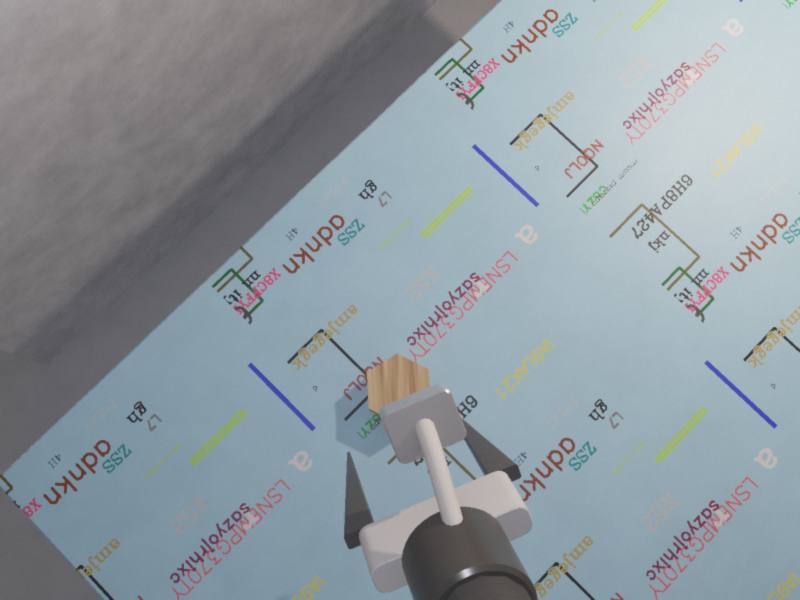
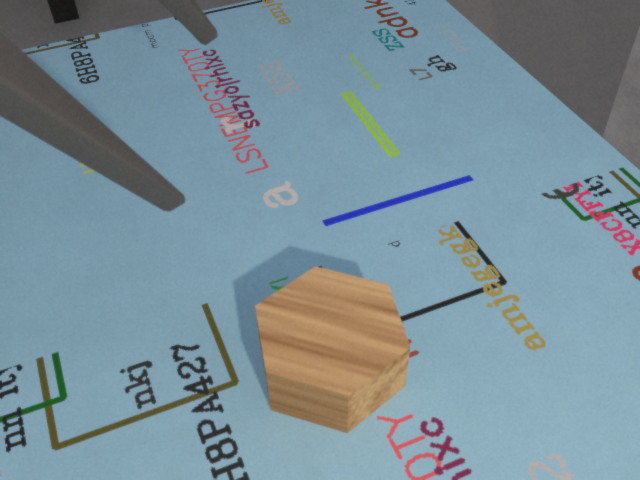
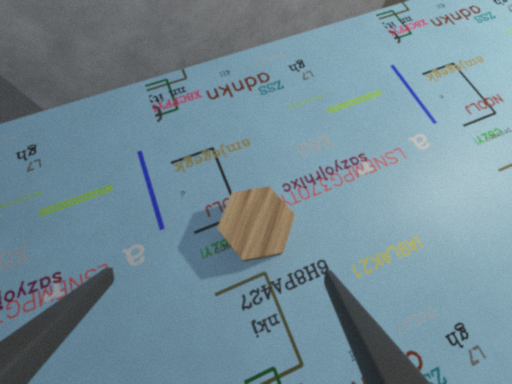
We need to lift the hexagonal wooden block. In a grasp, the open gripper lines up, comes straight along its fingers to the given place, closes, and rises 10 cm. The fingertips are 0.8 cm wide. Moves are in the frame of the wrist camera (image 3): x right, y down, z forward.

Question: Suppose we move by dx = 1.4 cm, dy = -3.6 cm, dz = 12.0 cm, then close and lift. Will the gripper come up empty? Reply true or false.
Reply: true

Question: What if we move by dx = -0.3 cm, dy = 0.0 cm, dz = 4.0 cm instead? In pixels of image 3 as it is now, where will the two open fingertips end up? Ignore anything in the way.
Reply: (147, 251) and (301, 253)

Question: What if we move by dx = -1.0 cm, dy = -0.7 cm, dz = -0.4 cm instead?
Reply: (83, 259) and (302, 262)

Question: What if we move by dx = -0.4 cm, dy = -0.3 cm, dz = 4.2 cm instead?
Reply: (148, 245) and (298, 247)

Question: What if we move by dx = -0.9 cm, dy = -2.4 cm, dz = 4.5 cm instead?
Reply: (140, 209) and (288, 211)

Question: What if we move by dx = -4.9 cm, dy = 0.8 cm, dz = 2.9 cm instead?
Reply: (53, 270) and (219, 271)

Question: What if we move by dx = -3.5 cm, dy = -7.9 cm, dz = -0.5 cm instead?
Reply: (18, 82) and (241, 86)

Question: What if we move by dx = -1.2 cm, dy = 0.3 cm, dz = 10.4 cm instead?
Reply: (170, 236) and (276, 237)

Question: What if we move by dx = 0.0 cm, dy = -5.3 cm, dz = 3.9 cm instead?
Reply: (152, 161) and (305, 163)
